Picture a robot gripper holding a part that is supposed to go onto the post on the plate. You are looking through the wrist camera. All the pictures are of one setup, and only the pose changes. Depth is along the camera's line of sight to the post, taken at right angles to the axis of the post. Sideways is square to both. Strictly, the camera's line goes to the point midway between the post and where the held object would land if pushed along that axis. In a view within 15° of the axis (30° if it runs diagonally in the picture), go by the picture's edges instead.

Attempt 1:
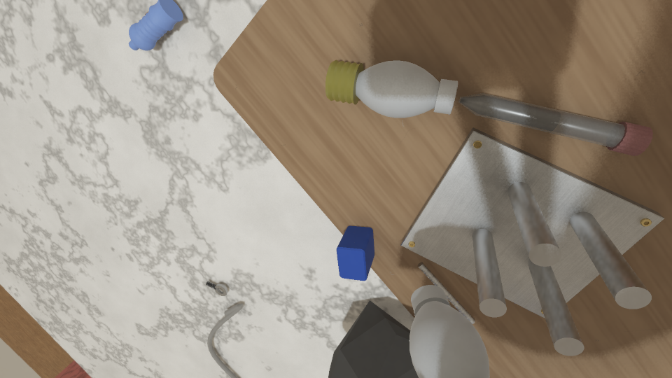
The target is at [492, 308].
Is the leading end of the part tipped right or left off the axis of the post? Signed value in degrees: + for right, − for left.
-18
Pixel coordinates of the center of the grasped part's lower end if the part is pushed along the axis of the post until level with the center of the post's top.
[428, 294]

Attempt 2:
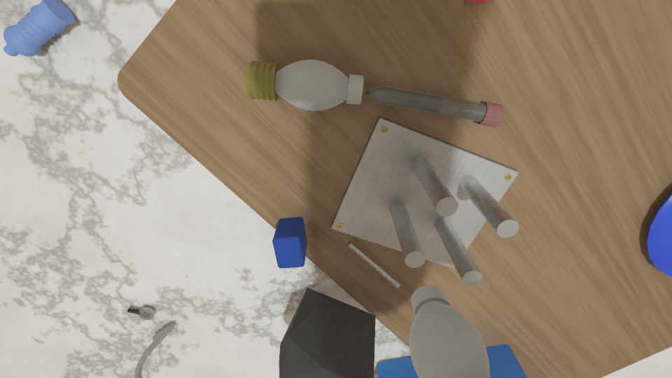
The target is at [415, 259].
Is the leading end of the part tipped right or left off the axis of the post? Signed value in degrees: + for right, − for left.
0
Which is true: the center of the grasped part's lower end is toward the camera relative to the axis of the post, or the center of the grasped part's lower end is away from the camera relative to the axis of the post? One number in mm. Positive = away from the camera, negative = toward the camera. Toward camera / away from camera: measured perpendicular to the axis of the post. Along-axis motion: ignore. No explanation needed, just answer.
0
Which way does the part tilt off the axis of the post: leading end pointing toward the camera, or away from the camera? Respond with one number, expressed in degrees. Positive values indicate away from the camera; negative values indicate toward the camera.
0
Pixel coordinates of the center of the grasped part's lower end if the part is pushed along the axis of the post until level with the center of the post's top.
[414, 259]

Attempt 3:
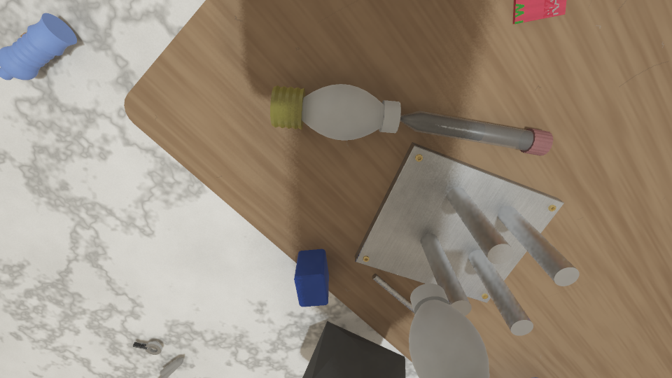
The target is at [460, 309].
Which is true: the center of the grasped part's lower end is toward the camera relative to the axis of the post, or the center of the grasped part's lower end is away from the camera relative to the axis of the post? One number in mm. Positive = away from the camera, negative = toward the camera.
-17
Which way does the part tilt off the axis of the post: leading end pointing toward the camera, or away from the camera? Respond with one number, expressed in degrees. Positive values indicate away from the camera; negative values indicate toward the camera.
-1
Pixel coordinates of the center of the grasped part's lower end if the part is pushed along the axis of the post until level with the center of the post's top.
[426, 292]

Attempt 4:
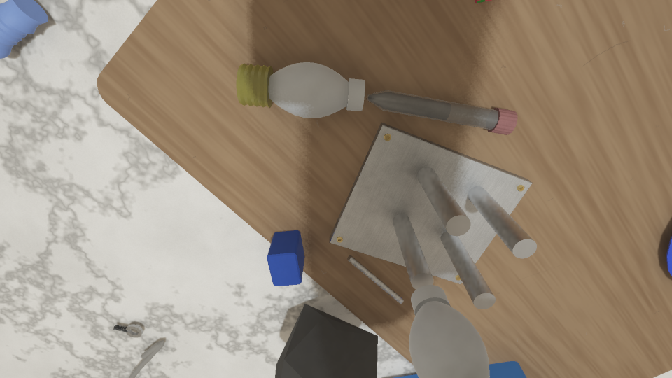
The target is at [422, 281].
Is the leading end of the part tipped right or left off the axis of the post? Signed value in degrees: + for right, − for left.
0
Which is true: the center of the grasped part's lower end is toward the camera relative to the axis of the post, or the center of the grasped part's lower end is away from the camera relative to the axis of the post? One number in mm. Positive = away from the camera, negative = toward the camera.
0
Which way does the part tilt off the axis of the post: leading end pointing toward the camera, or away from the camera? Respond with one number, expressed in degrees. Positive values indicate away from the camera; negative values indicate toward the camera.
0
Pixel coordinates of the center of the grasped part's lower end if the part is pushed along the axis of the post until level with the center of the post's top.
[422, 281]

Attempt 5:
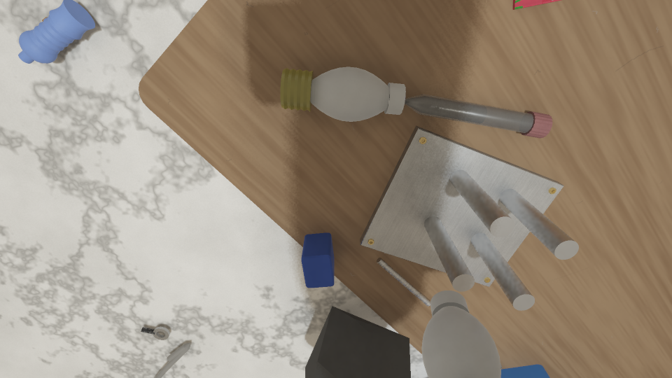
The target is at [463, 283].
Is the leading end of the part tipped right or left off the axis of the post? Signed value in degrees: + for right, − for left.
7
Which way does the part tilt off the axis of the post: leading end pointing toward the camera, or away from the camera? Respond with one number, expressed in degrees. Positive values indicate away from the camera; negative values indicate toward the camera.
6
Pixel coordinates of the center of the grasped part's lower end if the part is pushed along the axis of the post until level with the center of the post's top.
[440, 285]

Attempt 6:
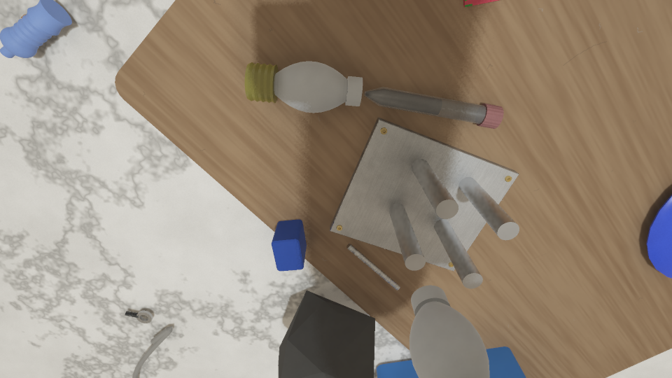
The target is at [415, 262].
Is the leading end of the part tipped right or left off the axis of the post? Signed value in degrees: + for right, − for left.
0
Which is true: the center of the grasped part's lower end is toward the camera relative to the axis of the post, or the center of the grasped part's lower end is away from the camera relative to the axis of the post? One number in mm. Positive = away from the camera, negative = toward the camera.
0
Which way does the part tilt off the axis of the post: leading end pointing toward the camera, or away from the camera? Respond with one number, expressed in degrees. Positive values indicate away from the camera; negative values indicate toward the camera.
0
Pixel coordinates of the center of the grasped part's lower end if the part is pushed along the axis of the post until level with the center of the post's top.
[415, 262]
